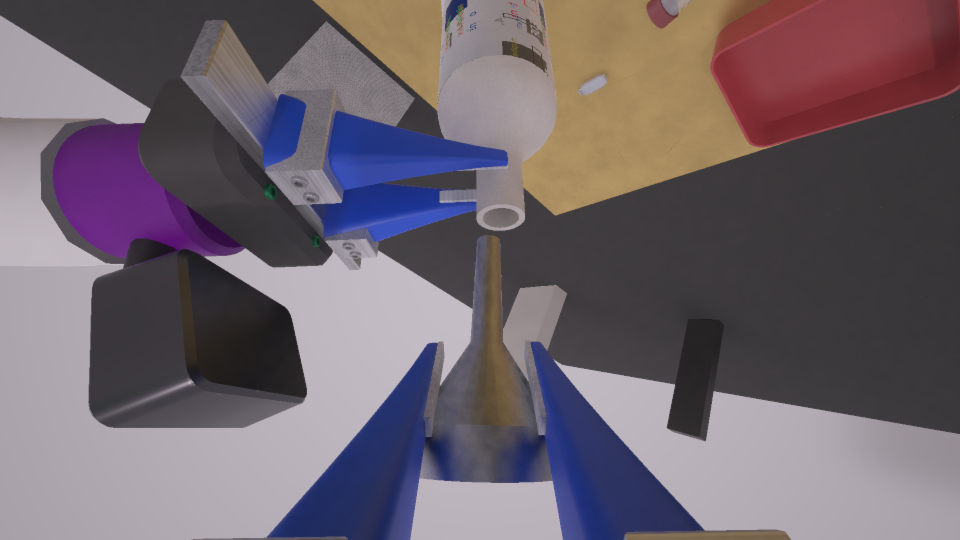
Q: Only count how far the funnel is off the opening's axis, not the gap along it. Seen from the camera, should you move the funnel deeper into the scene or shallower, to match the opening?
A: Deeper

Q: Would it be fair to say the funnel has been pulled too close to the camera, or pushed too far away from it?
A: pulled

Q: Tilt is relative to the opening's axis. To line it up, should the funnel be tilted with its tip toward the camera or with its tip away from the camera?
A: Tilt it 2° with its tip toward the camera.

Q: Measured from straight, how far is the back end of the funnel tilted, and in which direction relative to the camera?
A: 2°, toward the camera

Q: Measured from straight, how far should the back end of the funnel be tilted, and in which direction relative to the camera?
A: 2°, away from the camera

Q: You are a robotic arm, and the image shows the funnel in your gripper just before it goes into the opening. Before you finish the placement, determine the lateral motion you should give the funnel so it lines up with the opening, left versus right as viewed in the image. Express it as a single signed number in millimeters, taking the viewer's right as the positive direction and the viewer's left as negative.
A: +4.4 mm

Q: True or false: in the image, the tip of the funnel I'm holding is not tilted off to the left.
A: True
